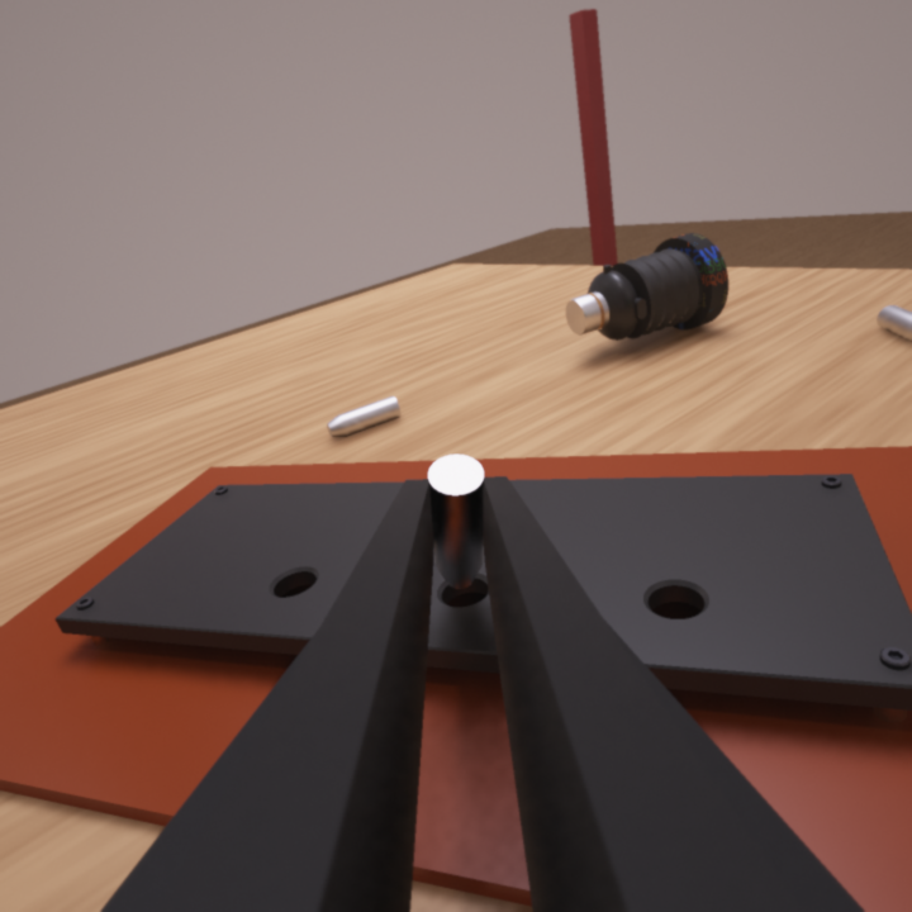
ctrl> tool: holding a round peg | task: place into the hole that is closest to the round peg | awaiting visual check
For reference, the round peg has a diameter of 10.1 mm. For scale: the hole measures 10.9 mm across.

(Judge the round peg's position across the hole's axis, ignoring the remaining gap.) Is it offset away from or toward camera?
Toward

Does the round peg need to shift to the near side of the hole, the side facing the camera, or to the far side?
far

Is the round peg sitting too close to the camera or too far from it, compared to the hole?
Too close

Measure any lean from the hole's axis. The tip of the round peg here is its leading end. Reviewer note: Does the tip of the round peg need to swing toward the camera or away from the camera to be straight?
The tip needs to swing 20° toward the camera.

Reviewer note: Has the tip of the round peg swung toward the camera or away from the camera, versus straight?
The tip has swung 20° away from the camera.

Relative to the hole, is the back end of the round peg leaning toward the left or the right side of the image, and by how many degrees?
Toward the right side, 6 degrees

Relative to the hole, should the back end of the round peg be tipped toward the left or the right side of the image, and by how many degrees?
Toward the left side, 6 degrees

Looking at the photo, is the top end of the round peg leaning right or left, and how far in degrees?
Right, 6°
